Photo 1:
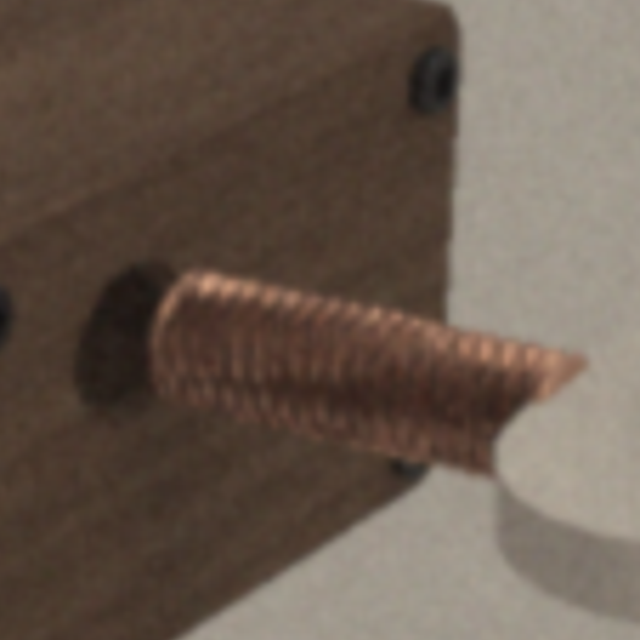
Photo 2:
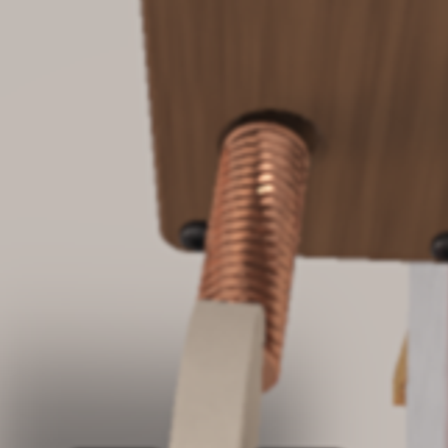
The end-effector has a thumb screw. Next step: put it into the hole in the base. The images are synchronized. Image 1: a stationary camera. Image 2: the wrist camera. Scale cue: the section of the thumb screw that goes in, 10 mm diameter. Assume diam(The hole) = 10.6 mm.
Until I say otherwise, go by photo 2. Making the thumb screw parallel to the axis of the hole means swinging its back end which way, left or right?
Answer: Right
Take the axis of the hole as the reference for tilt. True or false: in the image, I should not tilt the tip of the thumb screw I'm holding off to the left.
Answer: False
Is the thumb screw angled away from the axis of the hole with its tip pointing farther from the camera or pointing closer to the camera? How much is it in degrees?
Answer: Farther, 6 degrees
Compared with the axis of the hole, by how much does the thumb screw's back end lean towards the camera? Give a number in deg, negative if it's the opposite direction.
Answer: 6
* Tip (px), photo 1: [183, 336]
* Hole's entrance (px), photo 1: [130, 344]
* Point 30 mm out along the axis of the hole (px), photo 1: [471, 474]
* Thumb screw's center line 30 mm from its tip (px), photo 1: [552, 421]
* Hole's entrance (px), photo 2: [272, 146]
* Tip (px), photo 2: [265, 153]
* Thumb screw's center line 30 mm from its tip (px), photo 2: [233, 363]
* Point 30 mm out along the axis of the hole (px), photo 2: [261, 369]
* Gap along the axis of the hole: 3.0 mm
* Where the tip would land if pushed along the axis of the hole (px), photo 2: [267, 132]
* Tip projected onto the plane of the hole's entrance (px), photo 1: [151, 324]
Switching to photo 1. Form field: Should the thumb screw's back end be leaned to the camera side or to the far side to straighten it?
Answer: The back end should be leaned 3° to the camera side.
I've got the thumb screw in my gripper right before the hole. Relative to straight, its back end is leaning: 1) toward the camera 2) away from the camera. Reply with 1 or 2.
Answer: 2
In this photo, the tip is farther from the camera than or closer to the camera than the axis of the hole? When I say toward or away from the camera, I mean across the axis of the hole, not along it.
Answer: Farther
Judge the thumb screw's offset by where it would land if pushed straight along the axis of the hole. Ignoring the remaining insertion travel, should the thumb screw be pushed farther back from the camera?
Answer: No.
